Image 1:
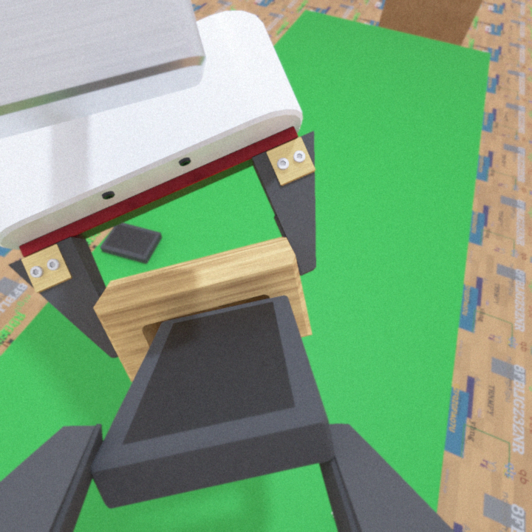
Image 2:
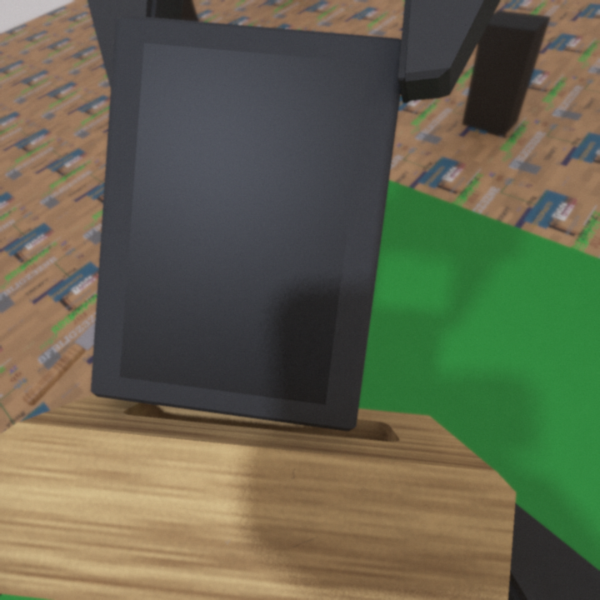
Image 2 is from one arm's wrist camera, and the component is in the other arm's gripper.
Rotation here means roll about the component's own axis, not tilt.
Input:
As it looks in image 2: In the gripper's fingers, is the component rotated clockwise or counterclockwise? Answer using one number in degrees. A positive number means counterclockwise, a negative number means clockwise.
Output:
18
